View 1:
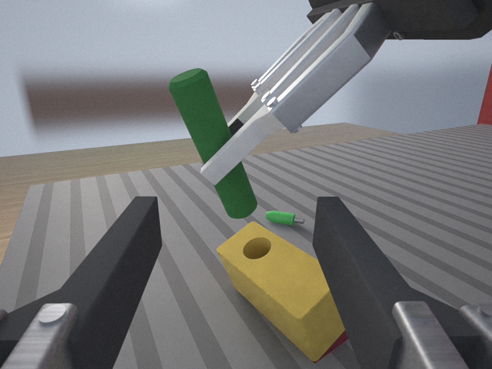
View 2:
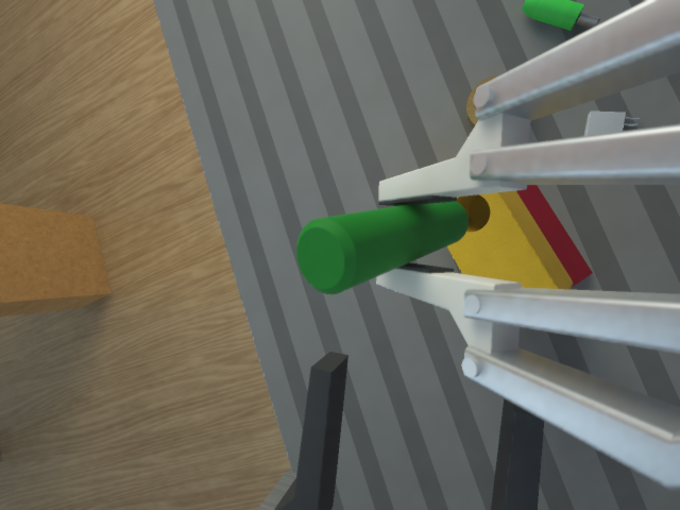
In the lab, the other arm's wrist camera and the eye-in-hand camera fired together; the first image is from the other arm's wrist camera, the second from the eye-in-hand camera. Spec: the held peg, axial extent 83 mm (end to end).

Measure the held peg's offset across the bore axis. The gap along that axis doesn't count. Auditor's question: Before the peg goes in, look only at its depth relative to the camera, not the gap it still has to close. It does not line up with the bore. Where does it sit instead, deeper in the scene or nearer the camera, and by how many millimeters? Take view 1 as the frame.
Nearer the camera, 1.8 mm
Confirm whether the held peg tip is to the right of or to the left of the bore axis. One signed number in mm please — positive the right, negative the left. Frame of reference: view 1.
+0.8
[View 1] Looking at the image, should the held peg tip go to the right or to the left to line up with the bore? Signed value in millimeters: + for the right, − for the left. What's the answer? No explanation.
-0.8
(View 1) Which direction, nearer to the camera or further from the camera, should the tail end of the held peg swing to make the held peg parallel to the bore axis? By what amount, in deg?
2° further
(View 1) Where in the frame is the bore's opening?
x=256, y=247
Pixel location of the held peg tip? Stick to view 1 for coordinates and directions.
x=243, y=209
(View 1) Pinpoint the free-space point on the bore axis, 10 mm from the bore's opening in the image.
x=252, y=236
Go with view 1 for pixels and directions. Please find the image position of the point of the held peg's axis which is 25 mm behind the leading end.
x=228, y=176
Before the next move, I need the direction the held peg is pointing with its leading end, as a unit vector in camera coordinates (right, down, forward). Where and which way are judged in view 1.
[0.31, 0.78, 0.55]
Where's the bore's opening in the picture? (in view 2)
x=469, y=212
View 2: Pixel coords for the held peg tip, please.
x=447, y=221
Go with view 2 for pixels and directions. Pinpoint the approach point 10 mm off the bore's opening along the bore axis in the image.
x=463, y=214
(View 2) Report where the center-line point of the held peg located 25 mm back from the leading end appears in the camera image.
x=421, y=228
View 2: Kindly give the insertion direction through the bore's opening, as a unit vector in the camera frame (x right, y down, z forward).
[0.60, -0.15, 0.79]
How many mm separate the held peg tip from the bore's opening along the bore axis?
33.7 mm
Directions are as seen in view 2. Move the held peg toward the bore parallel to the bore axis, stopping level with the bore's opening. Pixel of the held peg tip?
x=471, y=216
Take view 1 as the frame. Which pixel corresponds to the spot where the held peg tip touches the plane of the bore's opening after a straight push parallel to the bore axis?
x=258, y=249
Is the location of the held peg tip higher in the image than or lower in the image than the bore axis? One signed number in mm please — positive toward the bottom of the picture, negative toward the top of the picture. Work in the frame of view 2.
+1.8
